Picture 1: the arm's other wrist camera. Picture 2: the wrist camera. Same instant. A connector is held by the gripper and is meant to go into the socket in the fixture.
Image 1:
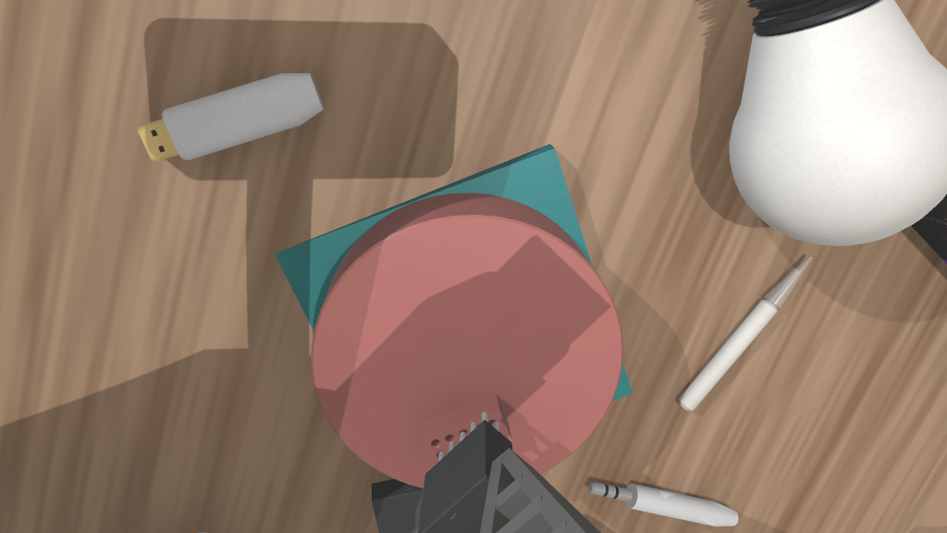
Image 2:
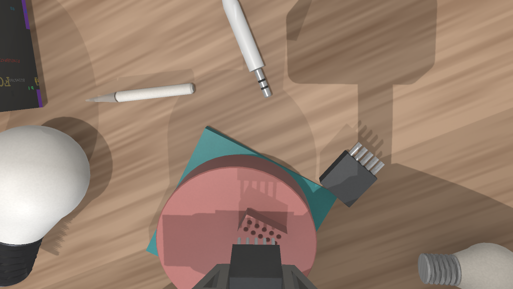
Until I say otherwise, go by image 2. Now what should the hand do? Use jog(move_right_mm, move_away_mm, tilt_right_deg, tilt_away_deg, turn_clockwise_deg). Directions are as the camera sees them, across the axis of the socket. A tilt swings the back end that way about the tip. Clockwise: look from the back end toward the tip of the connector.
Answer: jog(2.5, -2.2, -1, -5, 26)

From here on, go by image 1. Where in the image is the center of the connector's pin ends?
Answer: (468, 439)

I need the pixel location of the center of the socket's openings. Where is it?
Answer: (466, 439)

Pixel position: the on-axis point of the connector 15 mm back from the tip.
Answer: (467, 481)

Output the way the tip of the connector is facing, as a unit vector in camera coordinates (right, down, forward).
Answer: [0.01, -0.31, 0.95]

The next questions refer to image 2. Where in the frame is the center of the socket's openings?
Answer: (262, 233)

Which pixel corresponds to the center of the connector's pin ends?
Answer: (256, 242)

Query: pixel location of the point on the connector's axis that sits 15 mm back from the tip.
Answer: (255, 265)

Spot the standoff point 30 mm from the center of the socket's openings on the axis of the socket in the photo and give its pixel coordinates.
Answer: (261, 275)

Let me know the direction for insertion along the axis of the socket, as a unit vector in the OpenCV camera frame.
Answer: [0.03, -0.23, 0.97]

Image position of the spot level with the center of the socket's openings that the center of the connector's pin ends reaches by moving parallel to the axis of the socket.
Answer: (256, 237)

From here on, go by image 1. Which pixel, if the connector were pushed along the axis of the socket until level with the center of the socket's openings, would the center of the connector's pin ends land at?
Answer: (467, 427)

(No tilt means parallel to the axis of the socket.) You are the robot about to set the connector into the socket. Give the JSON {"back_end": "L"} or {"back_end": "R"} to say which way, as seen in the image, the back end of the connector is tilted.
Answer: {"back_end": "L"}
